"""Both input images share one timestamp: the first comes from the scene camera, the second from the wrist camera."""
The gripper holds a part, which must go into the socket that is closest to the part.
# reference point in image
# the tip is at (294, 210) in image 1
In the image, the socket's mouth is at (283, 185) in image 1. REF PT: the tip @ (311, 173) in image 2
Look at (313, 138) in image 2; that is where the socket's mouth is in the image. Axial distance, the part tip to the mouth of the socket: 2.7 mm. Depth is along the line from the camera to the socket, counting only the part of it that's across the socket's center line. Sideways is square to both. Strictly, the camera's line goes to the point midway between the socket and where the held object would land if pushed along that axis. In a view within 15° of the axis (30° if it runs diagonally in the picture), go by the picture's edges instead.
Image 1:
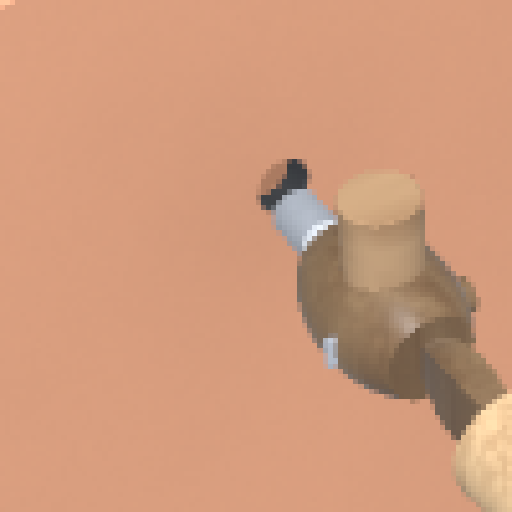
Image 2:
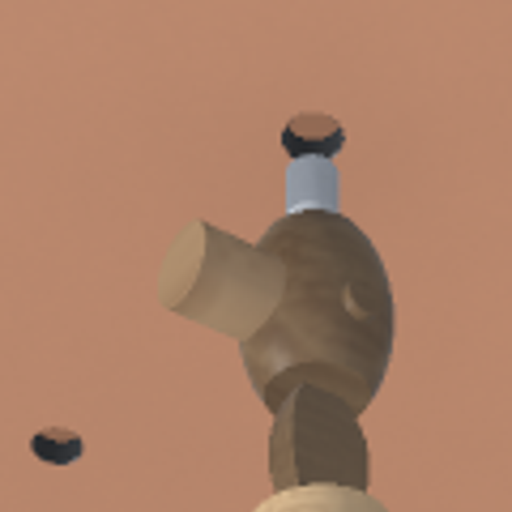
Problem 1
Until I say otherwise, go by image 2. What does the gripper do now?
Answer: Tilt the part's back end 6.8 degrees towards the camera, pivoting on its tip. Move the part 1.0 mm towards the camera. Then guide it straight in.
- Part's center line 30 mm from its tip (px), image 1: (494, 426)
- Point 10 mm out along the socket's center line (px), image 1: (356, 241)
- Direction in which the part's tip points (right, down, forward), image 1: [-0.59, -0.49, 0.64]
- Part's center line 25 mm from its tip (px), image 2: (318, 441)
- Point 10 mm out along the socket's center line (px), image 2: (313, 227)
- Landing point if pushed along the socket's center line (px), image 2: (311, 149)
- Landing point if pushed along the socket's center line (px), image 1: (274, 195)
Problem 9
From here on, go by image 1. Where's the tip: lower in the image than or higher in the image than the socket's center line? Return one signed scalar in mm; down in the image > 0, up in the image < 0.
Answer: 1.0
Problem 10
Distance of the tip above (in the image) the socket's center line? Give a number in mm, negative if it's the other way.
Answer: -1.0
